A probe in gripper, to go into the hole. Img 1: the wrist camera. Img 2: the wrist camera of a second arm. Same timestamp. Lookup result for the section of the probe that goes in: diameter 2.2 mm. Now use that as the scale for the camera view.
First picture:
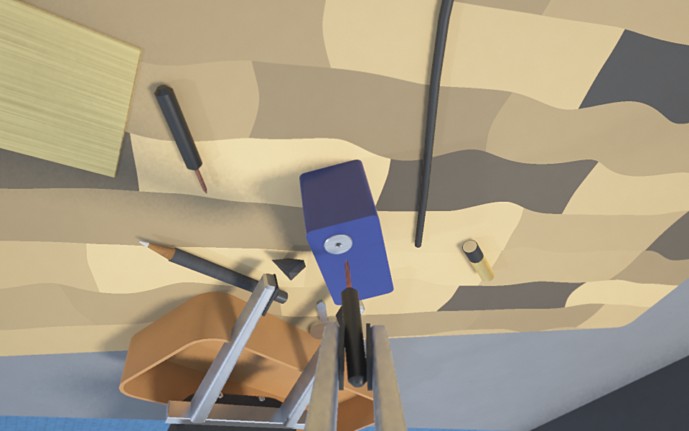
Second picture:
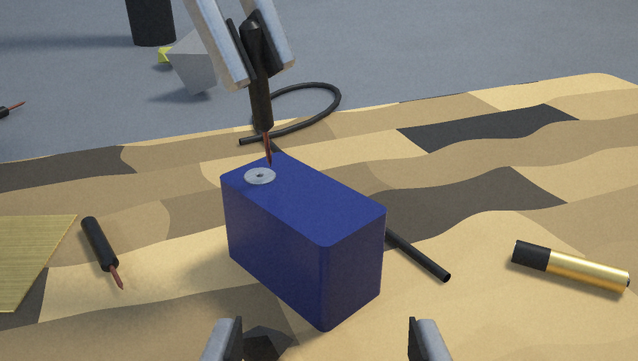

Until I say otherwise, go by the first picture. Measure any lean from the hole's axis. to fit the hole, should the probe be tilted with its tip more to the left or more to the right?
left
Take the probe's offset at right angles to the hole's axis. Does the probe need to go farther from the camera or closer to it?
Closer to the camera, by 5 mm.
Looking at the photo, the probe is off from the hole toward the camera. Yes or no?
No
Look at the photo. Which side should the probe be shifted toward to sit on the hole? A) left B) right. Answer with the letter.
A
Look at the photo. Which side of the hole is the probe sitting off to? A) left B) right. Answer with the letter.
B
